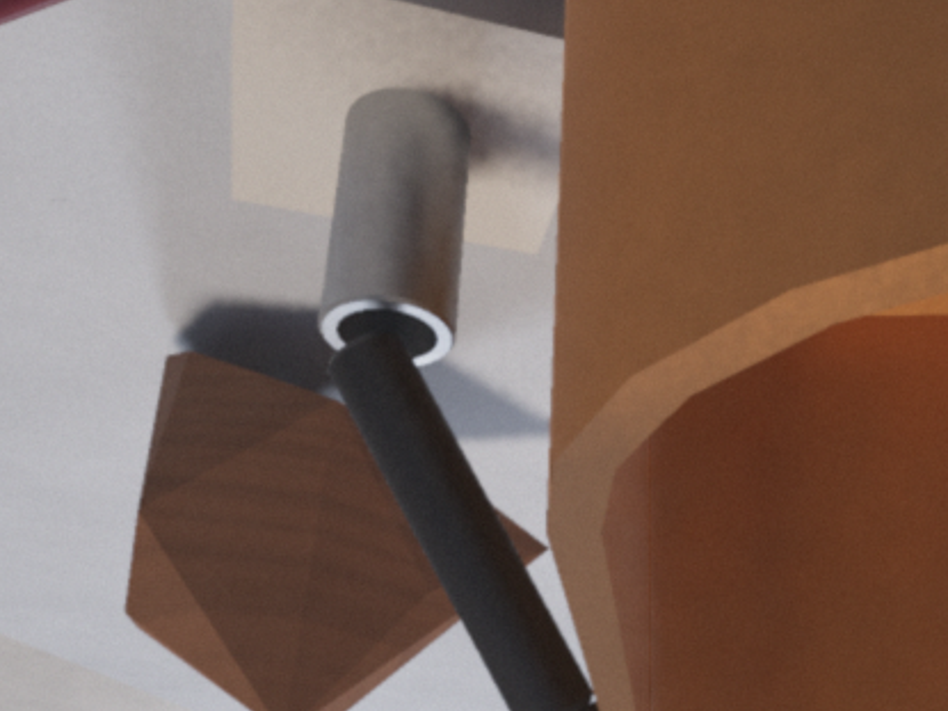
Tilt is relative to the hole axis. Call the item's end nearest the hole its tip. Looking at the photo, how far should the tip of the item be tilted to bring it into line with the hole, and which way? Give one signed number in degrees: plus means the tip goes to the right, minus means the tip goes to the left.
32.4°
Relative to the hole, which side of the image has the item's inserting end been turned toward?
Left
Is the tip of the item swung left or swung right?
It's swung left.
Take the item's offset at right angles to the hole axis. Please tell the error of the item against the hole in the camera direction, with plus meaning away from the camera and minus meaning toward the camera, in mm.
-2.6 mm
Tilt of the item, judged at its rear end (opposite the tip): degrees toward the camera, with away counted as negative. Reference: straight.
-10.1°
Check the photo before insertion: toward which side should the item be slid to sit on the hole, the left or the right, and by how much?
The right, 2.3 mm
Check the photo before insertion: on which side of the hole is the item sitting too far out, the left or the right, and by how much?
The left, 2.3 mm
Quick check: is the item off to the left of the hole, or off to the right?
It's off to the left.
